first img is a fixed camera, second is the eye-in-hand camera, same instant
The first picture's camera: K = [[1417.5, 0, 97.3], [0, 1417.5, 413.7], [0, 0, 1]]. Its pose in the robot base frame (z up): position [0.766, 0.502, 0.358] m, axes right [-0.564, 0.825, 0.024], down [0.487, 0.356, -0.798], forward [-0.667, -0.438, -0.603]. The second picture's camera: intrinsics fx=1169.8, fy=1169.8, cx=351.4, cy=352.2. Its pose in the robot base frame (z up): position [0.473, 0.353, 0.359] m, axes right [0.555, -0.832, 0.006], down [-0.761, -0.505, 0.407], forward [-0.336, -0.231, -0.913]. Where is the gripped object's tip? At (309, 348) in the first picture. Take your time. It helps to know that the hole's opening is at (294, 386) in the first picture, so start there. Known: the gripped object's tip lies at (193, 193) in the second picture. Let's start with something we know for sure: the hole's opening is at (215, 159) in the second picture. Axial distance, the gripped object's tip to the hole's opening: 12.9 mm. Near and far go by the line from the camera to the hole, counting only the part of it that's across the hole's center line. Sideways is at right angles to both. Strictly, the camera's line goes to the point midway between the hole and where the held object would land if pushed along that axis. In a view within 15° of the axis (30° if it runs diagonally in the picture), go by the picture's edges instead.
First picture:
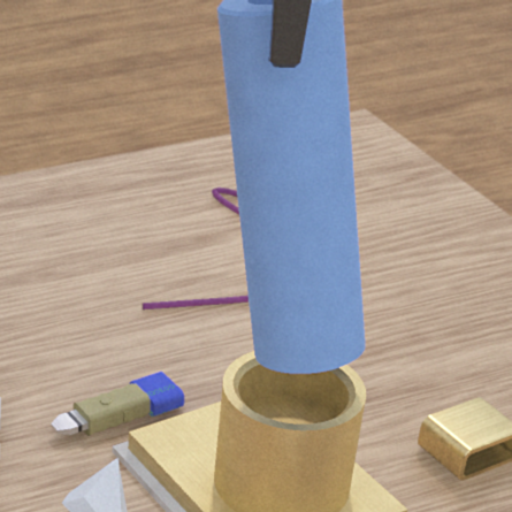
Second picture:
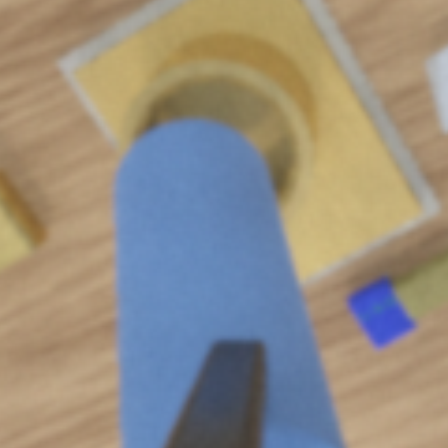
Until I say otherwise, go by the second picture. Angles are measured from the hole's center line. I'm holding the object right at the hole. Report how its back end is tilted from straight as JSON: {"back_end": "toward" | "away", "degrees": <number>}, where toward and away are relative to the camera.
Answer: {"back_end": "away", "degrees": 5}
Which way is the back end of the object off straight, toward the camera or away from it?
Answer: Away from the camera, by 5°.
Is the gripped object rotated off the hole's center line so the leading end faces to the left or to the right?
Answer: Left
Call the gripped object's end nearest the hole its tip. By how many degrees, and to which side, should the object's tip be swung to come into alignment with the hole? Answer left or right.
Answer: 13 degrees, right
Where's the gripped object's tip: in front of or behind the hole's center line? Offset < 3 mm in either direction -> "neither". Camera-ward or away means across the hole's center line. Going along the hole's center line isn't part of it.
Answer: Behind
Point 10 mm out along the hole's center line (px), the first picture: (297, 363)
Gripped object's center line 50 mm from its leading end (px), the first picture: (297, 212)
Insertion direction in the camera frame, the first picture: [-0.02, 0.80, 0.60]
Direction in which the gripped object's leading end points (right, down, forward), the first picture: [0.15, 0.88, 0.45]
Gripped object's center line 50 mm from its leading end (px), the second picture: (209, 297)
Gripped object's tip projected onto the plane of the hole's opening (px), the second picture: (199, 178)
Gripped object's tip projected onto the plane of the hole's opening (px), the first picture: (305, 379)
